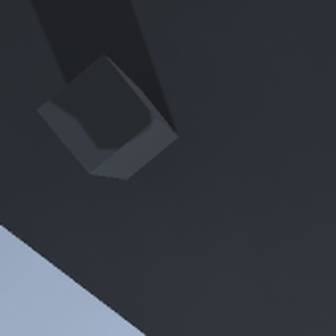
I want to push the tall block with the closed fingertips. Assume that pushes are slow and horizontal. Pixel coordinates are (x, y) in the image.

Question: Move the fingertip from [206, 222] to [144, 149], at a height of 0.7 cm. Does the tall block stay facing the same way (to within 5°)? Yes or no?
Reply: Yes
